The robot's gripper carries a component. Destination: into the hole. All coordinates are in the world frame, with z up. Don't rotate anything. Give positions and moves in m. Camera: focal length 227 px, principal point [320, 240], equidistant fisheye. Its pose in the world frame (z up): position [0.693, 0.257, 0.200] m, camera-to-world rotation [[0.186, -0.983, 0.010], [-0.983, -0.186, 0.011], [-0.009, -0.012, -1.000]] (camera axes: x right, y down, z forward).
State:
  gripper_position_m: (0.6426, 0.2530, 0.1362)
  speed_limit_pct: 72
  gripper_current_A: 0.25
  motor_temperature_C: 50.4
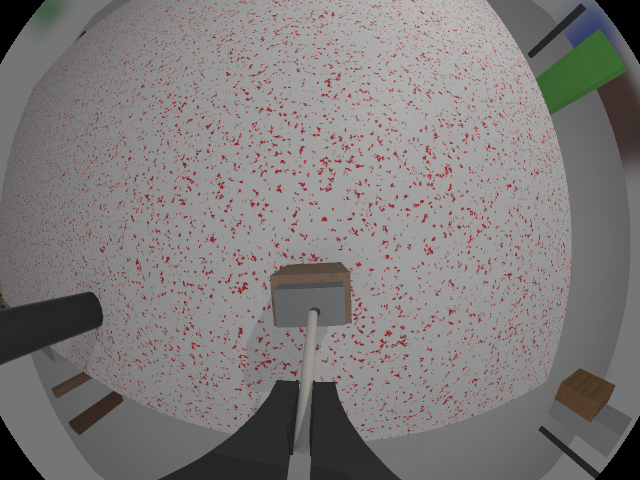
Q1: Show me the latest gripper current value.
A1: 0.25 A
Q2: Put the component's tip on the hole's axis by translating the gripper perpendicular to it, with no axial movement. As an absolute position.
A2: (0.6396, 0.2518, 0.1362)
